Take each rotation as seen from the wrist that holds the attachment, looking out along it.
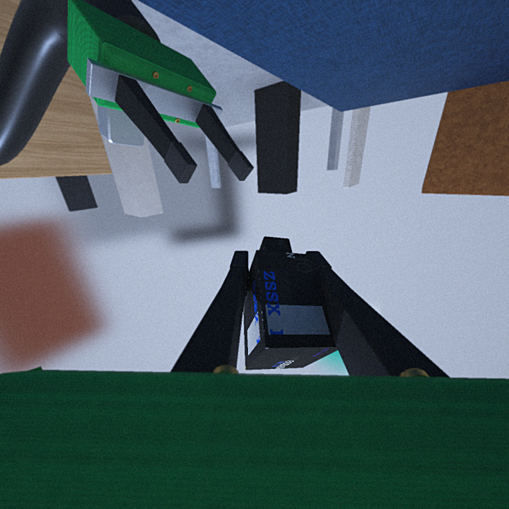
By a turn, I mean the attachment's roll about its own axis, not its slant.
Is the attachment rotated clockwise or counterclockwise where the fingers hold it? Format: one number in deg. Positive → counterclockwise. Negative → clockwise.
-13
